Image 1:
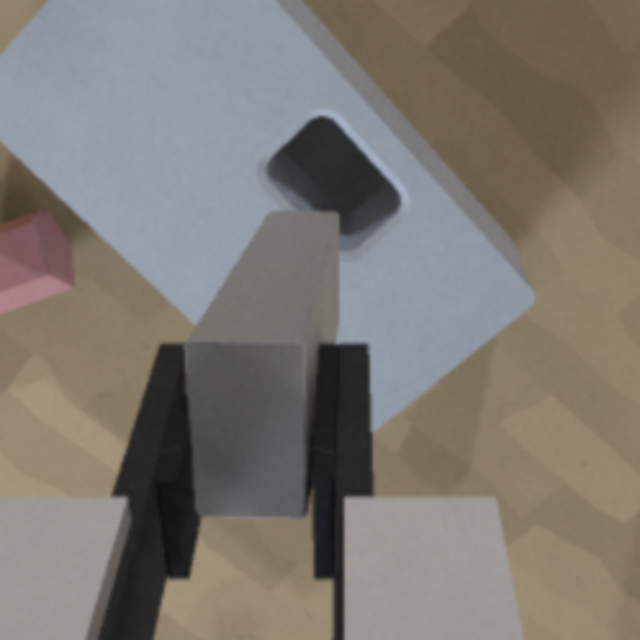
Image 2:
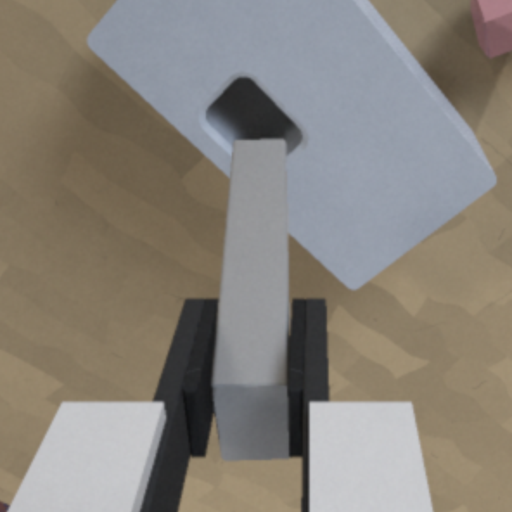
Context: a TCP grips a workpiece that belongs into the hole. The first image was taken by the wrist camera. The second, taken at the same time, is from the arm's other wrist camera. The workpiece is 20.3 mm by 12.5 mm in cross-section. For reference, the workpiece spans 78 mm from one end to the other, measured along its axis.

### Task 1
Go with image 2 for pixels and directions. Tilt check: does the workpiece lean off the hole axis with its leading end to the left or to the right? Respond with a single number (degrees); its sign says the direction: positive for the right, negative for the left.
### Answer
-2
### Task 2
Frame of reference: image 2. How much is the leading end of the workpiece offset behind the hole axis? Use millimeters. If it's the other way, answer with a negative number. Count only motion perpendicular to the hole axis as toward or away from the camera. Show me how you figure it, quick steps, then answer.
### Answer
Image 2: leading end at (261, 176), hole at (254, 128)
Image 1: leading end at (304, 268), hole at (333, 188)
Let g be the gap along the axis, d the offset away from image 2's camera, and s the offset to the right in image 2
s ≈ 3.4 mm
In image 2 it looks 10.9 mm out along the axis: 0.36 g + 0.93 d - 0.02 s = 10.9
In image 1 it looks 14.4 mm out along the axis: 0.26 g - 0.97 d - 0.04 s = 14.4
Solving: g = 40.9 mm, d = -4.0 mm
Final answer: -4.0
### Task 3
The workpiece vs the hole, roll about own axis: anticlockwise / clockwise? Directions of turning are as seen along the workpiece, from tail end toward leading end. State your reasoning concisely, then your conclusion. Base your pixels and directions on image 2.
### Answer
Across its leading end, its midline runs from (236, 177) to (286, 176)
Matched to the hole, that would run from (243, 192) to (279, 161)
So it's rolled about 43° clockwise
Final answer: Clockwise
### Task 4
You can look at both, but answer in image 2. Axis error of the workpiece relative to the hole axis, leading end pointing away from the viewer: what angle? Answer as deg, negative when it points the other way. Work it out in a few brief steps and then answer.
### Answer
If it were straight, the workpiece would be seen about 25° from end-on
It's seen about 31° from end-on
Its tail end leans 31 - 25 = 6° away from the viewer, so its leading end points toward the viewer
Final answer: -6
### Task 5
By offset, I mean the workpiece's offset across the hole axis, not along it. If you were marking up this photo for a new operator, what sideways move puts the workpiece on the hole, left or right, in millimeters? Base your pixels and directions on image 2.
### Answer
Left, 3.4 mm
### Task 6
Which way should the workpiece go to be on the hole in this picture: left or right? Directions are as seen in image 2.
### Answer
left
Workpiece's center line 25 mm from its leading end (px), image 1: (291, 305)
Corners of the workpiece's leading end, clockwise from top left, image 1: (267, 210), (339, 211), (339, 325), (270, 324)
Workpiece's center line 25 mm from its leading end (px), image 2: (259, 237)
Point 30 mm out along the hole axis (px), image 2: (248, 171)
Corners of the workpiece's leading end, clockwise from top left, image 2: (232, 139), (285, 138), (287, 211), (239, 212)
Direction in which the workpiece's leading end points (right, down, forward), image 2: [-0.04, -0.71, 0.70]
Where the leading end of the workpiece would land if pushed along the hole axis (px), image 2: (267, 116)
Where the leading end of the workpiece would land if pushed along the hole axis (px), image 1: (314, 204)
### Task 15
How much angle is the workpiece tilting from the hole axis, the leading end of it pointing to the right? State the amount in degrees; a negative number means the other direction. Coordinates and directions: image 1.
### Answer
+2
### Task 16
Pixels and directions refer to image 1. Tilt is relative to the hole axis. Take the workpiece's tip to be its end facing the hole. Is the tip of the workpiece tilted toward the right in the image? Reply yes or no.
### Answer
yes
